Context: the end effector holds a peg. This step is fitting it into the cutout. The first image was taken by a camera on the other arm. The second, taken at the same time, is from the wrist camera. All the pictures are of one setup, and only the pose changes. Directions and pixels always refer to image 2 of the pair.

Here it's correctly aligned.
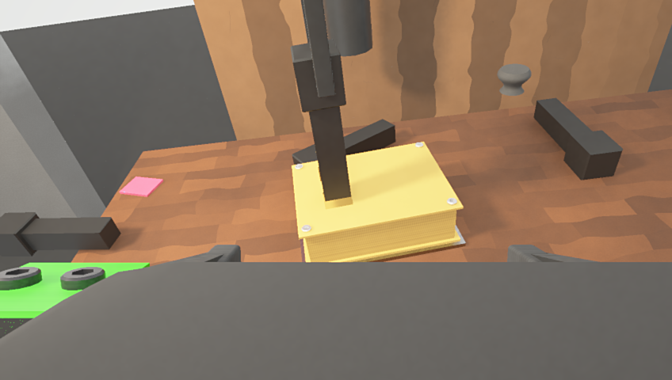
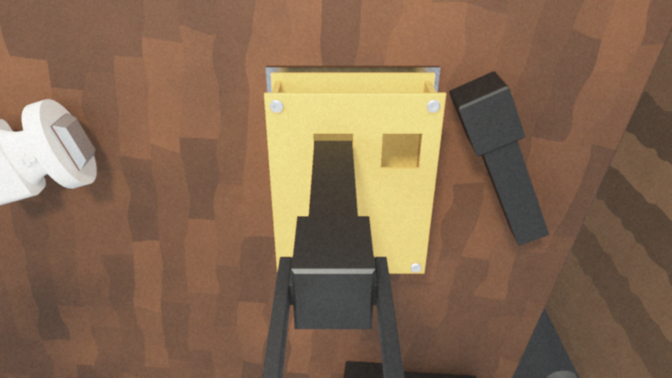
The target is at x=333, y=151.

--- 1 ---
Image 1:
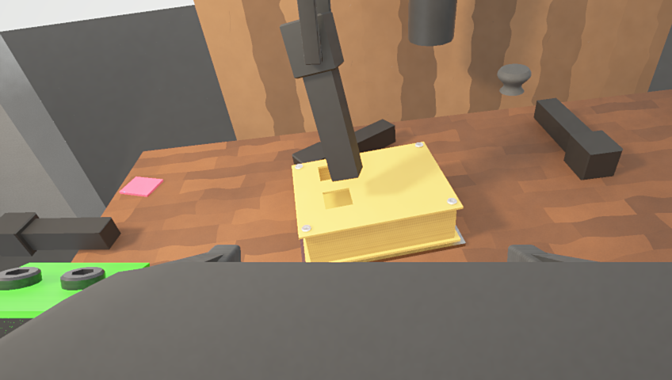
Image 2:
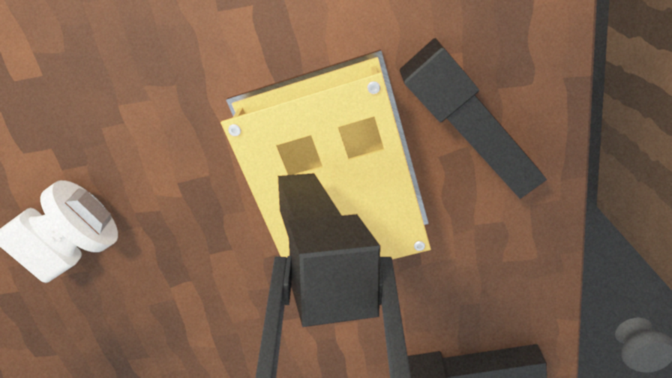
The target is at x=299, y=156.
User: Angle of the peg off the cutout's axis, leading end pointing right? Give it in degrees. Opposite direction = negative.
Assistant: -11
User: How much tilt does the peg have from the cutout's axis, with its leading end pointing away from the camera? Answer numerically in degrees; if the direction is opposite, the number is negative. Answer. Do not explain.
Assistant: 13
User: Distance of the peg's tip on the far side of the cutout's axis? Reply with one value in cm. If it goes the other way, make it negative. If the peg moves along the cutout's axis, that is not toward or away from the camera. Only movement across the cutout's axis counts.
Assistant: 0.94
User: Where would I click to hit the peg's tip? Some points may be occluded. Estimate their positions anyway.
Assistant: x=296, y=191
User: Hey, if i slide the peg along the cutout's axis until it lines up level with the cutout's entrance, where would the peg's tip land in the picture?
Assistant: x=299, y=173

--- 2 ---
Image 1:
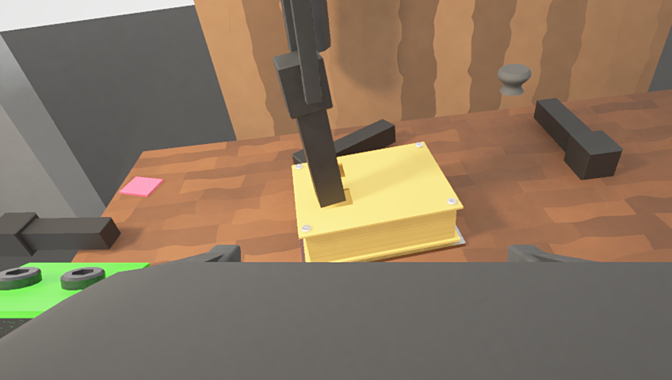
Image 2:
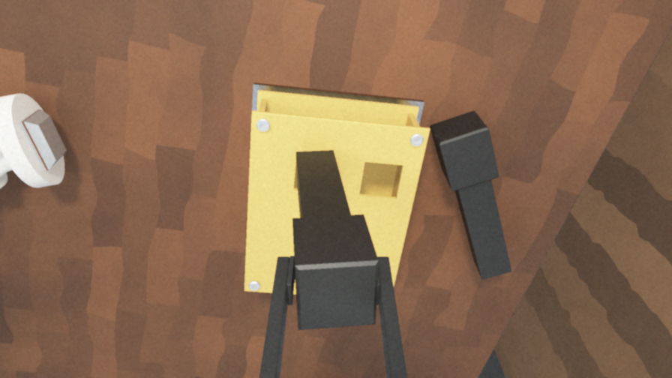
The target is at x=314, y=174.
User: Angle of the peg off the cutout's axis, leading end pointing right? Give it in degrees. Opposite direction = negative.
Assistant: -4
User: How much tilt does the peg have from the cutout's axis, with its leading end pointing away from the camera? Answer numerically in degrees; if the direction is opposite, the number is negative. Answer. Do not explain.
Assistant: 3
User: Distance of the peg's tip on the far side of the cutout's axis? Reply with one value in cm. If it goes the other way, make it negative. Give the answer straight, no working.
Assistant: -0.47
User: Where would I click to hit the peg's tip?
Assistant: x=314, y=167
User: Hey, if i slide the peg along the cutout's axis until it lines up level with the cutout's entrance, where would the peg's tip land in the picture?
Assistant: x=314, y=166

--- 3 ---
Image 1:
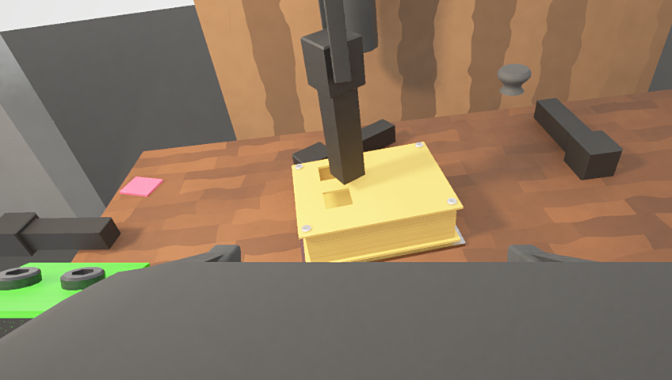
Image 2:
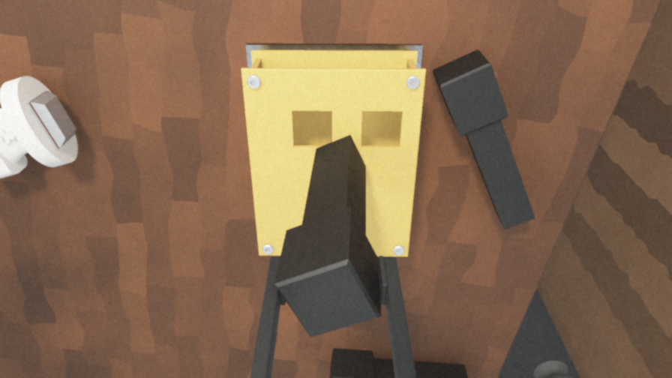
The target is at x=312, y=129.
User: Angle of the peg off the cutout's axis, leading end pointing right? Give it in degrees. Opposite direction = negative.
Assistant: 2
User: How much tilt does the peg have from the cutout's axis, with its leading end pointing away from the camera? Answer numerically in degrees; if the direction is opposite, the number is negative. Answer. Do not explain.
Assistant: 0
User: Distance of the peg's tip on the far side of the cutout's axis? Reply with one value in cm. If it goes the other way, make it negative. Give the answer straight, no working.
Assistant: 0.94
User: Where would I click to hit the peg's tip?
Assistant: x=341, y=156
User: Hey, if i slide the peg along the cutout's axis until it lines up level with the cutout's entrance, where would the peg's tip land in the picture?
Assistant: x=341, y=148

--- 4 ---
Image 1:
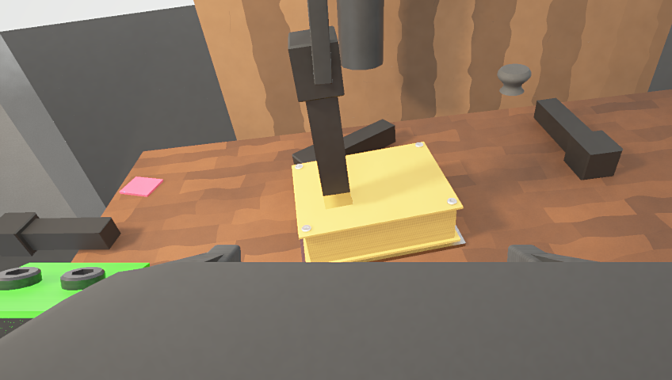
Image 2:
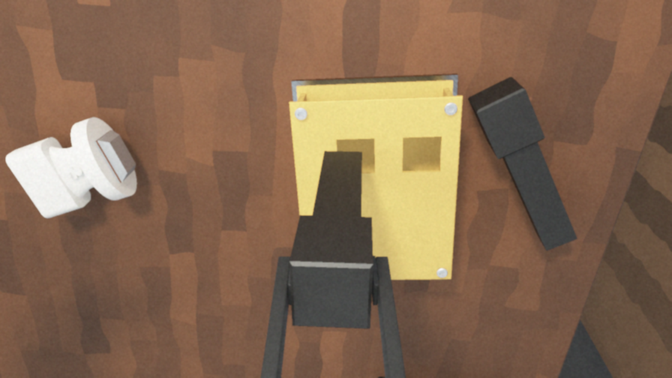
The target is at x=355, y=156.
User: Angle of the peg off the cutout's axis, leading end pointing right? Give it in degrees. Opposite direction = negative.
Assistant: 0
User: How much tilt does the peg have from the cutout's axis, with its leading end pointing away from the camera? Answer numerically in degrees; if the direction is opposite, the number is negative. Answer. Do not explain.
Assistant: 0
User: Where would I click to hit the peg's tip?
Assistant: x=343, y=168
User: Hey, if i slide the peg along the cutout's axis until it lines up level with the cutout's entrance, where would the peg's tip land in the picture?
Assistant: x=344, y=156

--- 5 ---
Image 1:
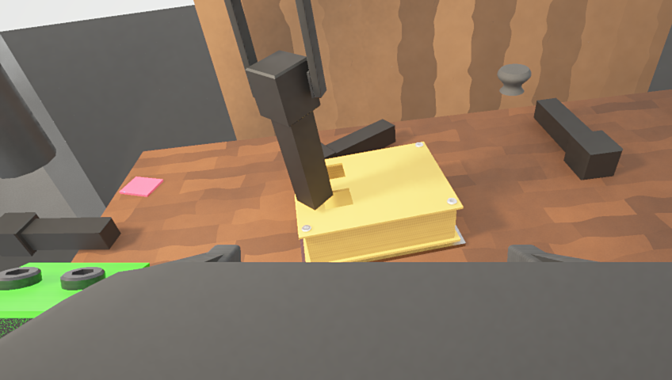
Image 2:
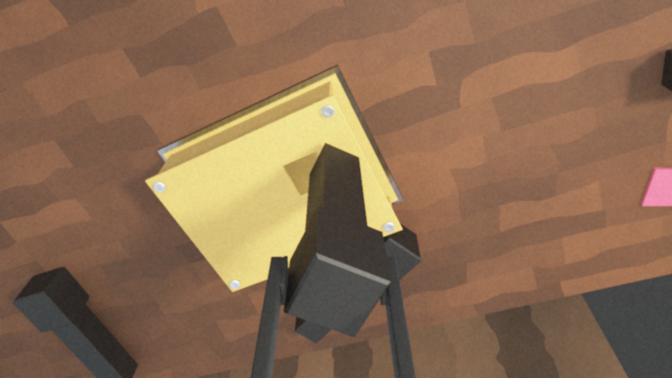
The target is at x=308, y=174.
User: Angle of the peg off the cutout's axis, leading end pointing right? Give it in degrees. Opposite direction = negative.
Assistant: -1
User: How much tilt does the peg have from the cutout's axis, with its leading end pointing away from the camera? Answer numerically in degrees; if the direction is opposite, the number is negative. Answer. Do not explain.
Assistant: 4
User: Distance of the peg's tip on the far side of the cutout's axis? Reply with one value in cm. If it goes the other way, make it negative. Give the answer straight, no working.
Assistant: -0.90
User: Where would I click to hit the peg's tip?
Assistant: x=334, y=164
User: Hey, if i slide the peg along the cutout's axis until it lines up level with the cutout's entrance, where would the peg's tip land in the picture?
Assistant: x=334, y=160
